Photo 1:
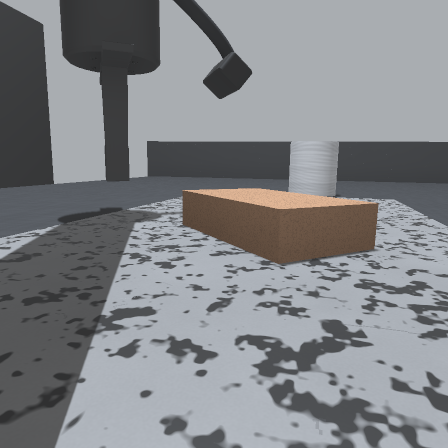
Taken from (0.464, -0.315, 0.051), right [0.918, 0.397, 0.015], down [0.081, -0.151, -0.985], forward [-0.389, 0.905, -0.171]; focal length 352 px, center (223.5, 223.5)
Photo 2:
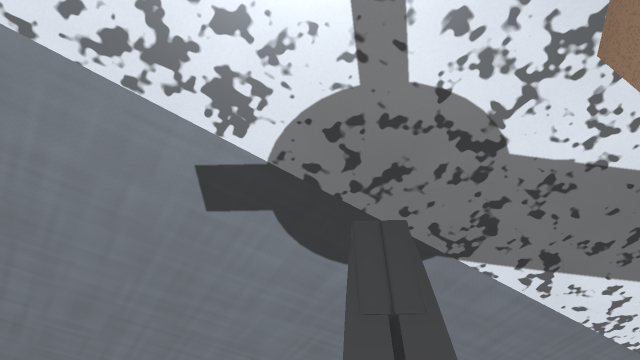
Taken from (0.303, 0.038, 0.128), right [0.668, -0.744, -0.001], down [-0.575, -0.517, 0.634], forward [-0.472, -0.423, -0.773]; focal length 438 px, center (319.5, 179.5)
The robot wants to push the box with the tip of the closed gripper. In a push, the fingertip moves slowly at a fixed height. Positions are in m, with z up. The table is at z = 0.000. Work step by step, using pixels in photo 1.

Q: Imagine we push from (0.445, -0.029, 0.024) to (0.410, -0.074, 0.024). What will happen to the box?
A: Center of mass: (264, 215)
Path: (348, 200) to (289, 203)
Looking along the push, its line passes 0.015 m left of the center of mass.
Pushing on the left turns it clockwise.
Answer: It slides, and turns clockwise by about 15° (seen from above).
